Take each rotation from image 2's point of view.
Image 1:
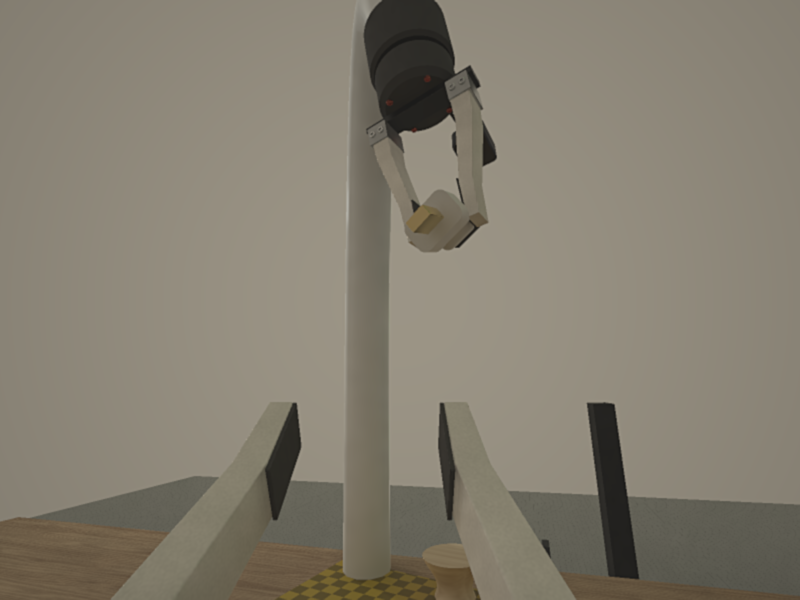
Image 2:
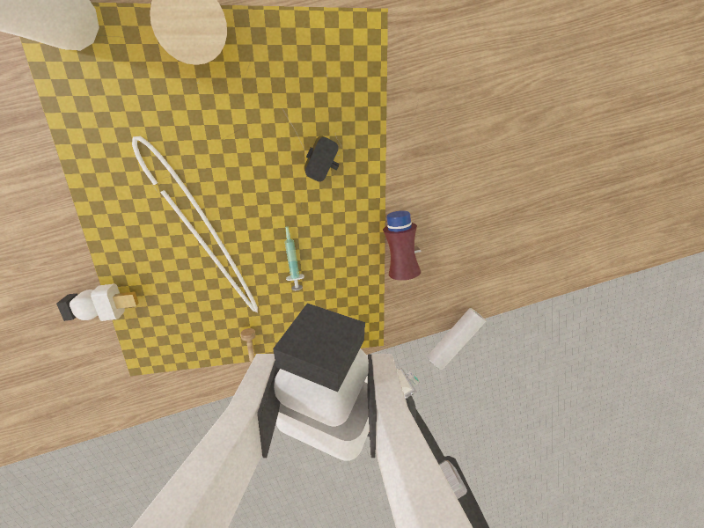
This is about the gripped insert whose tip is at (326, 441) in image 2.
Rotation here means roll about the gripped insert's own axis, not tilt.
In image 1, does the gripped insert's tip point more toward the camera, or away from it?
toward
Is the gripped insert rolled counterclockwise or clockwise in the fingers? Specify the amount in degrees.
clockwise, 23 deg
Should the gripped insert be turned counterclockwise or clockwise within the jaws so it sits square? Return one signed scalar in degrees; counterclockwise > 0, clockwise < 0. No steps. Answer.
23
